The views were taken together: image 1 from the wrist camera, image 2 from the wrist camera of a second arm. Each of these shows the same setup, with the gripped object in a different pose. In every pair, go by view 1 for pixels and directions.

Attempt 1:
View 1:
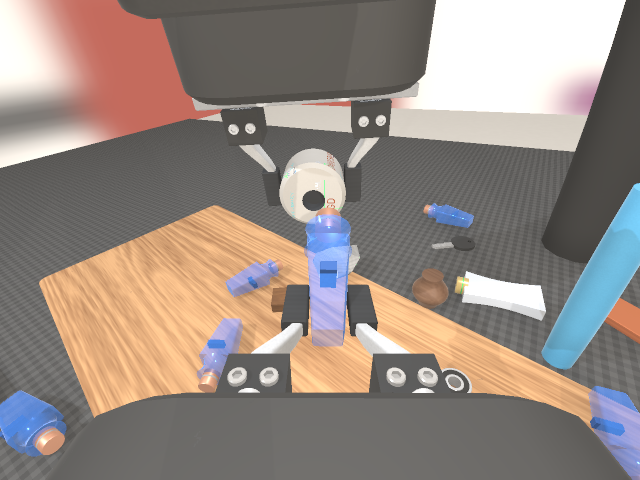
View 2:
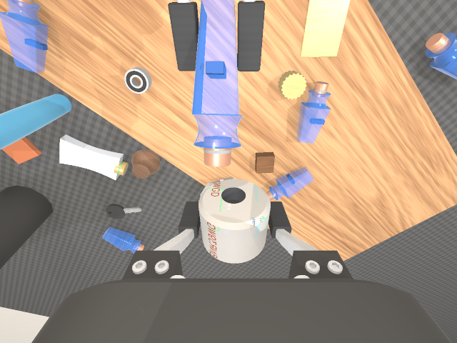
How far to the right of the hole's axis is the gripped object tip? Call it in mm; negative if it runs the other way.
7
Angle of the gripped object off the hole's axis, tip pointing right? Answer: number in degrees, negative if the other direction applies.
1
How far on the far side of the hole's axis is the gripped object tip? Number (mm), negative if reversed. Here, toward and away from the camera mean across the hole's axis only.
-1
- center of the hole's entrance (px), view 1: (313, 200)
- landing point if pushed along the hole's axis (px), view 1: (327, 199)

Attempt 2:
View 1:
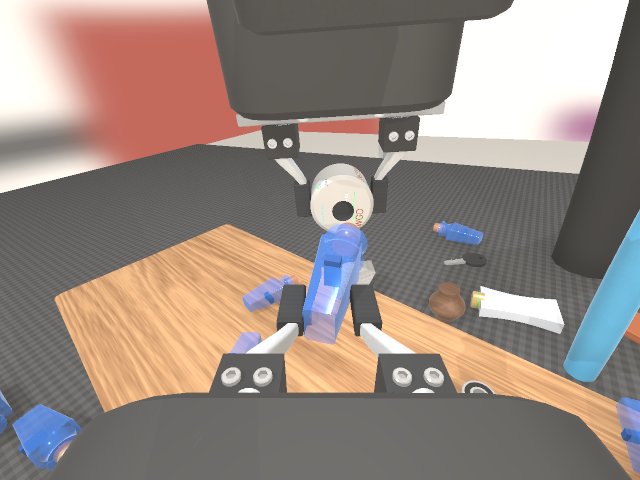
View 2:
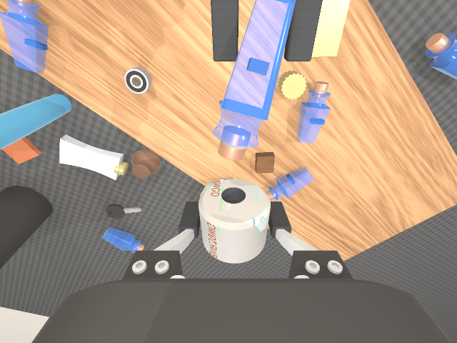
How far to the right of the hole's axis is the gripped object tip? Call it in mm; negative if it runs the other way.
1
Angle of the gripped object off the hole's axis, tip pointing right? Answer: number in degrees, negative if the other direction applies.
16
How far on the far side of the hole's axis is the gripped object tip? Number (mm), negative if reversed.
3
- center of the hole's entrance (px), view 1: (343, 211)
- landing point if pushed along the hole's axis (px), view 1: (345, 214)

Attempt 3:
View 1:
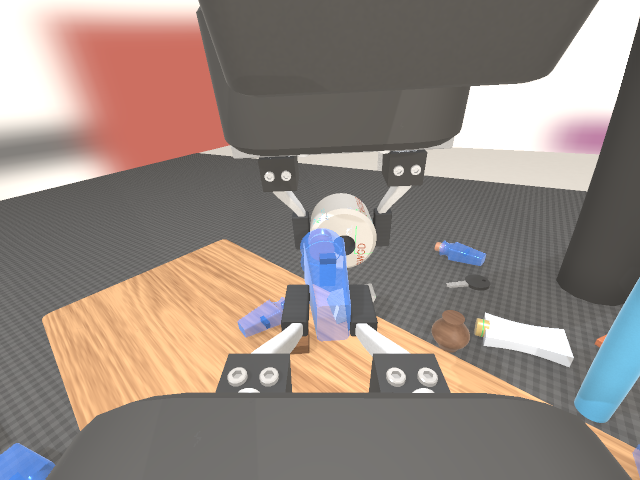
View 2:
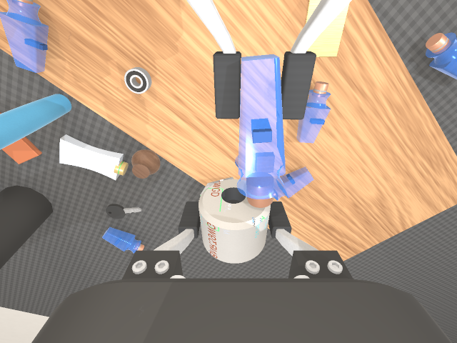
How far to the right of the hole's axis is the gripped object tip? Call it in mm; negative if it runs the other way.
-12
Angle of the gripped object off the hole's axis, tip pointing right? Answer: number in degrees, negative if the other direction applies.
-4
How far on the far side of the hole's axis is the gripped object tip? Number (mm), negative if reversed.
-7
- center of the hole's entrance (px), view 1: (344, 245)
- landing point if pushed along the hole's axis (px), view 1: (320, 236)

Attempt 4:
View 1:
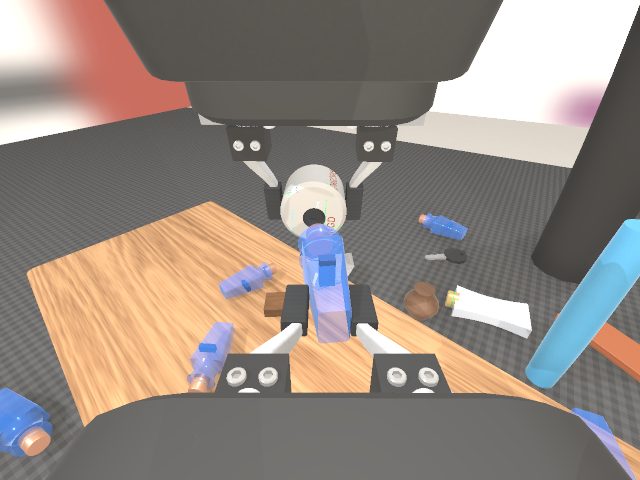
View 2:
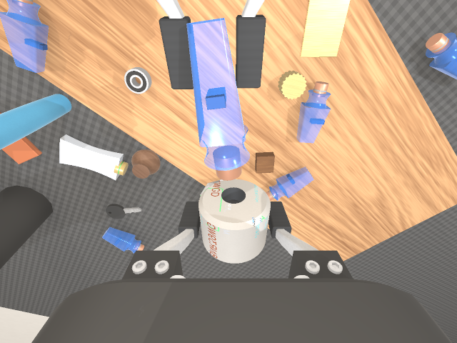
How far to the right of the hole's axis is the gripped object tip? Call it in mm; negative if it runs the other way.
2
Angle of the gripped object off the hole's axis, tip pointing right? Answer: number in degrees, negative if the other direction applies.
-7
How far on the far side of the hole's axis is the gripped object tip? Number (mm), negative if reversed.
2
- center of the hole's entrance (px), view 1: (314, 218)
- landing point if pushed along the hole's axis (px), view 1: (317, 220)

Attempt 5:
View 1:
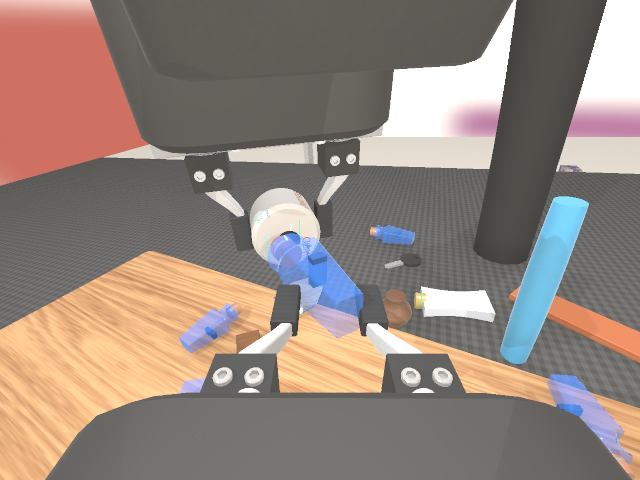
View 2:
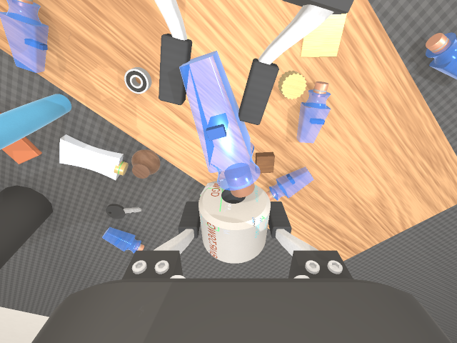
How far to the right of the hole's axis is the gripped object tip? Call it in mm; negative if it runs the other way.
-5
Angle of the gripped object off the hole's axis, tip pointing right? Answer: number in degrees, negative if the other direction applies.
-16
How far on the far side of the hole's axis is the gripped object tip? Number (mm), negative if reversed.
-1
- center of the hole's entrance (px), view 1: (288, 241)
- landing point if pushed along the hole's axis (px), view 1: (279, 242)

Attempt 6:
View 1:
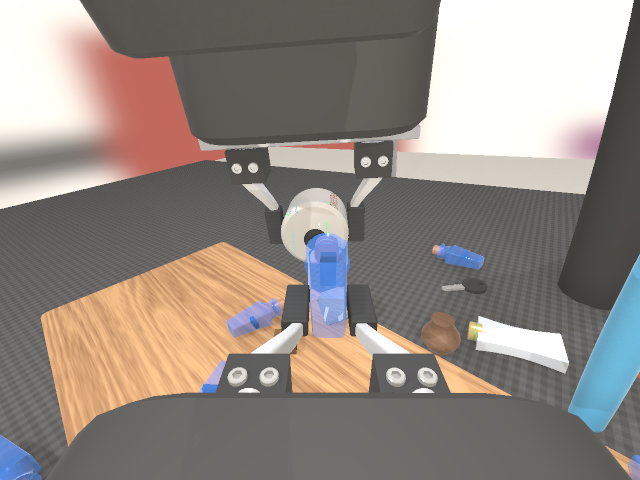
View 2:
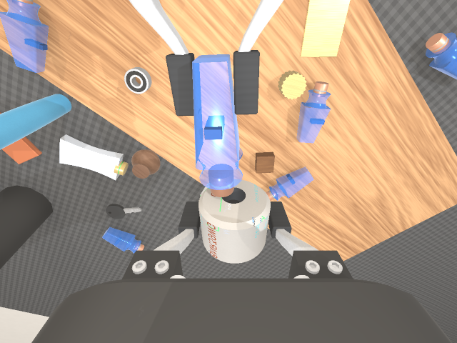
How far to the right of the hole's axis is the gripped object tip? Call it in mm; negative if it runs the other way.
6
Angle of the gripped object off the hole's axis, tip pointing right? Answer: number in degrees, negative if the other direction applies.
-2
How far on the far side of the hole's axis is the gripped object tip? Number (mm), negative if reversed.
2
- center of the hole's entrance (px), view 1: (315, 239)
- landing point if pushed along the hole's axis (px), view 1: (326, 243)
